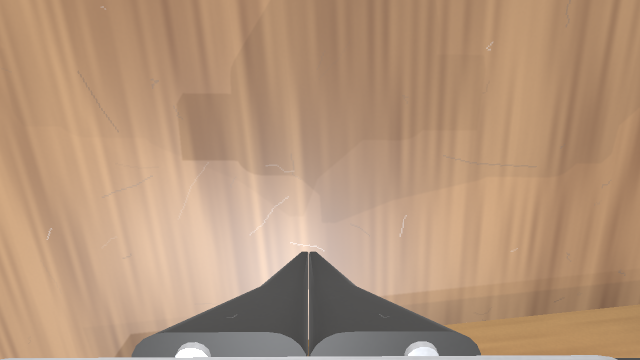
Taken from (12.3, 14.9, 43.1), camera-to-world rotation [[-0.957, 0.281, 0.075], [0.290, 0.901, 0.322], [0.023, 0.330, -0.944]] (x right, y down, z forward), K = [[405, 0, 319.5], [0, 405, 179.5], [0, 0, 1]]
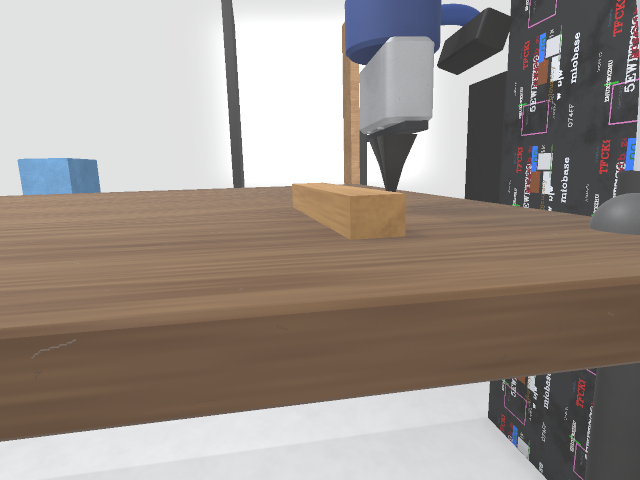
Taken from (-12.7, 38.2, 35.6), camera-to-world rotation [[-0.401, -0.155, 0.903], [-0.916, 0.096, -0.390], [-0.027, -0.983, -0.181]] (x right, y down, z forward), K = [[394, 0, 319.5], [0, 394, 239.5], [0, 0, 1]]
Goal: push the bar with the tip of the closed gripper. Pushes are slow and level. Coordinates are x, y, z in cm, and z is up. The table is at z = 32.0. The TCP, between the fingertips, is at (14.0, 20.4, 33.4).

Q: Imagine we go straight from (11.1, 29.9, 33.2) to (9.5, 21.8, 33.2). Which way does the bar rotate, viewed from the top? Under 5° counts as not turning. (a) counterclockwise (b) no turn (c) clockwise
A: a
